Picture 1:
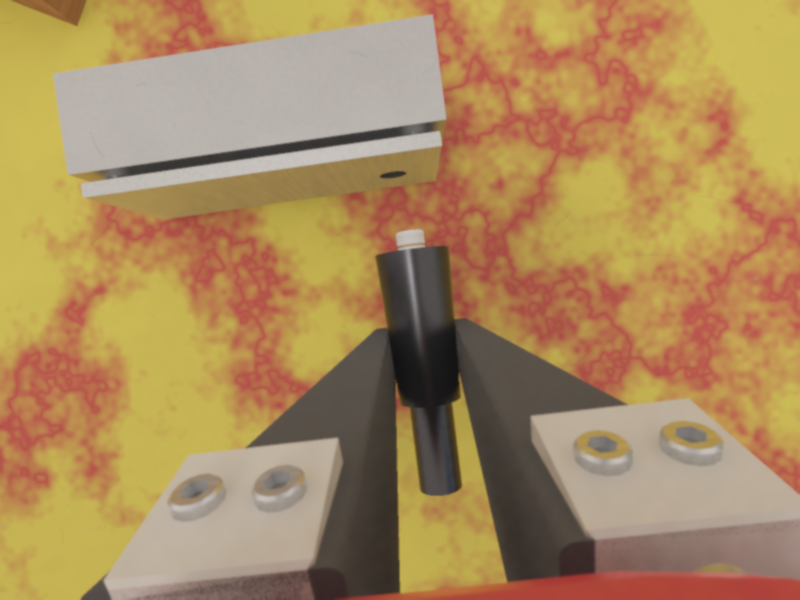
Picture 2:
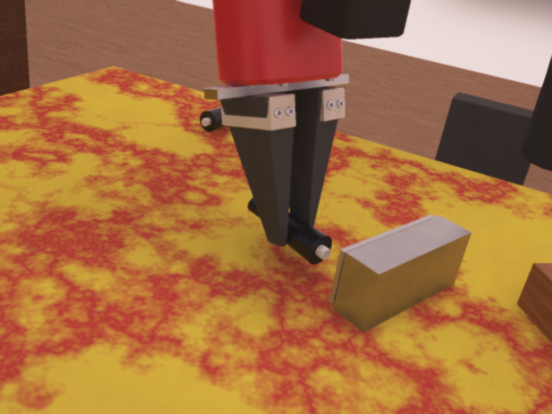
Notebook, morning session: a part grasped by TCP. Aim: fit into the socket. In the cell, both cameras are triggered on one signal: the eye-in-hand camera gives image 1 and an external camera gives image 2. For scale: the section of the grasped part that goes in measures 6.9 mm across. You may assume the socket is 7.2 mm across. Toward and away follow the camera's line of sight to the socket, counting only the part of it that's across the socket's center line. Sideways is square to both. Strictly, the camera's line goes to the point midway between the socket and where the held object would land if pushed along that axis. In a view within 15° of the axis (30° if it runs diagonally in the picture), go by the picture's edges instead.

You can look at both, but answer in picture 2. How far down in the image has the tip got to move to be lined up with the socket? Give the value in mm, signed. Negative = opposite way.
2.1
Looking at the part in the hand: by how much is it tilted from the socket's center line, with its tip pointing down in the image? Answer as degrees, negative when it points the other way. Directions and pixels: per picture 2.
1
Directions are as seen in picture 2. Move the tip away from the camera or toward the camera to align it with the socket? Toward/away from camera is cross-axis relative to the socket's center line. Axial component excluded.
away
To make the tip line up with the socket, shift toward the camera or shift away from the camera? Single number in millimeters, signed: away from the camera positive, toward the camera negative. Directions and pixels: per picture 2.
4.5
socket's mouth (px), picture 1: (393, 174)
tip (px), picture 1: (409, 232)
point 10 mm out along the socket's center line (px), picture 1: (398, 212)
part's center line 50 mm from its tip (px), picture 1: (433, 427)
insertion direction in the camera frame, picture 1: [-0.13, -0.99, -0.02]
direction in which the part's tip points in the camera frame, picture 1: [-0.12, -0.99, -0.01]
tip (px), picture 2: (326, 254)
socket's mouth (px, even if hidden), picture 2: (348, 274)
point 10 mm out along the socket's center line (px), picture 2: (335, 265)
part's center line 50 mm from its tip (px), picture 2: (269, 214)
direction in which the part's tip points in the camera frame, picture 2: [0.64, 0.44, -0.63]
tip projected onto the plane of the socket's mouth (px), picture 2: (346, 268)
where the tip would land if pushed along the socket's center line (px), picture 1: (401, 169)
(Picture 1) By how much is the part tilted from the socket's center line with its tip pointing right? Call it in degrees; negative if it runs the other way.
0
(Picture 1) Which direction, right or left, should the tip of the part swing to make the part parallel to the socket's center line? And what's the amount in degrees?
0°
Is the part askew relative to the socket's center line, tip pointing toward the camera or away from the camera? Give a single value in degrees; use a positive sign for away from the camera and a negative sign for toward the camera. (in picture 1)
0
